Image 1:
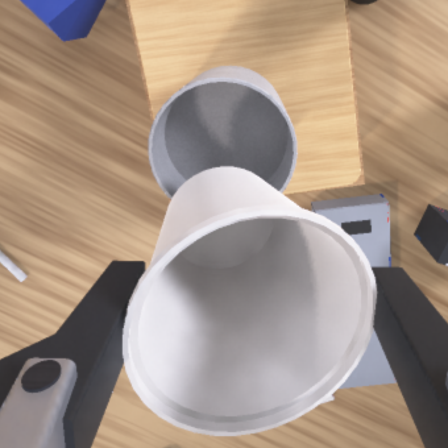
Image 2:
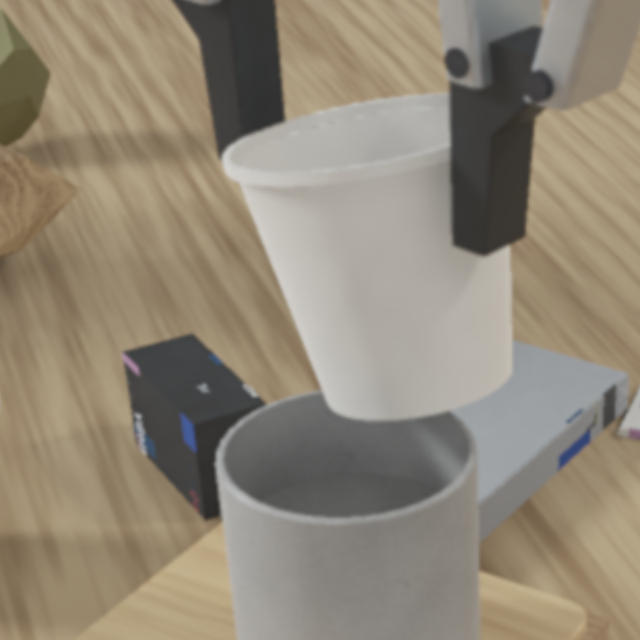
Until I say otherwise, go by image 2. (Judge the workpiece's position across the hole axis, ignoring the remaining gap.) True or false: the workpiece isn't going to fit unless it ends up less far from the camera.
True
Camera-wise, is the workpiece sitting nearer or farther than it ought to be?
farther
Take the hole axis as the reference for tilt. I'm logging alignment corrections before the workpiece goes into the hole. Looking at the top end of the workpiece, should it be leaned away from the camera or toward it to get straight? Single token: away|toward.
toward
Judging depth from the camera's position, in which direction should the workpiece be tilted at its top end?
Toward the camera's position
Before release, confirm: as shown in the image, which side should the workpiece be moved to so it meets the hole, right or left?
Left
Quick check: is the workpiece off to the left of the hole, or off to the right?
It's off to the right.
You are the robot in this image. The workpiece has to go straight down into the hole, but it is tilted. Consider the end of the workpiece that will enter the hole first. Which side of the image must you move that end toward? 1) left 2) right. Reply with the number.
1
